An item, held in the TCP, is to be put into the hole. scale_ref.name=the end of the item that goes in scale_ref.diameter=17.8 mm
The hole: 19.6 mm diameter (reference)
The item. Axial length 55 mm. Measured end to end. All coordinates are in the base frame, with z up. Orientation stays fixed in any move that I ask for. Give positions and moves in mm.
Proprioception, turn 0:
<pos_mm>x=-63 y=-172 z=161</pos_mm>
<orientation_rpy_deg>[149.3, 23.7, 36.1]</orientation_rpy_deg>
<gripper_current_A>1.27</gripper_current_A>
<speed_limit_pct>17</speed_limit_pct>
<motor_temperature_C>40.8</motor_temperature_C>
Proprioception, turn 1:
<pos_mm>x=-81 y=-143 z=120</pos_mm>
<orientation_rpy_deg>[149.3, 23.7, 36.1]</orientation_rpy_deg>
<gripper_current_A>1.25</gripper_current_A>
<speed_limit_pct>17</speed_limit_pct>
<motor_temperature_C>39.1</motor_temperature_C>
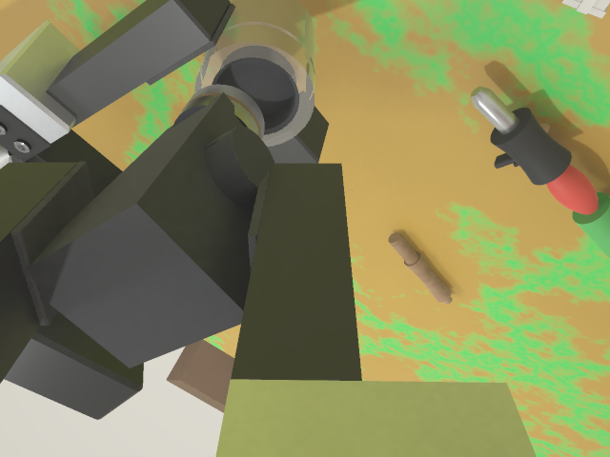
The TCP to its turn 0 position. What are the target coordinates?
x=-63 y=-172 z=161
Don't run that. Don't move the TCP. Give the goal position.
x=-81 y=-143 z=120
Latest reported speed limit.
17%
